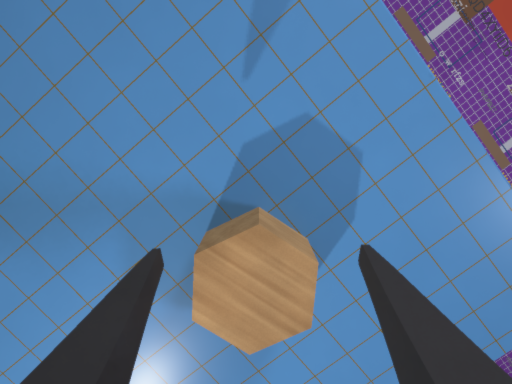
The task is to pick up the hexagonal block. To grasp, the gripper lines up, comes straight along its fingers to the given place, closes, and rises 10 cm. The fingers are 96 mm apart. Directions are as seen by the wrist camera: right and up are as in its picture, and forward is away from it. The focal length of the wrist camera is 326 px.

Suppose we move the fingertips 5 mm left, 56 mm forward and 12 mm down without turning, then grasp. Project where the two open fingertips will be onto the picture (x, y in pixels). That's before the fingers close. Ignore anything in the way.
[178, 258] and [324, 255]

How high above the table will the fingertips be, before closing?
12 mm

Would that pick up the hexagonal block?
Yes

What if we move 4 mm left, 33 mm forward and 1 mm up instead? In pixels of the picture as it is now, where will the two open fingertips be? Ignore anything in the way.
[172, 243] and [335, 240]

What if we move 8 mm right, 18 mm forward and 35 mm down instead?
[186, 314] and [363, 311]

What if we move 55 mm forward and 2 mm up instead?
[186, 235] and [332, 233]

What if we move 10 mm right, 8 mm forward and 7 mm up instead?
[185, 239] and [373, 236]

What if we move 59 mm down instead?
[162, 376] and [359, 373]

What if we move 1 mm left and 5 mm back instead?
[157, 258] and [361, 254]
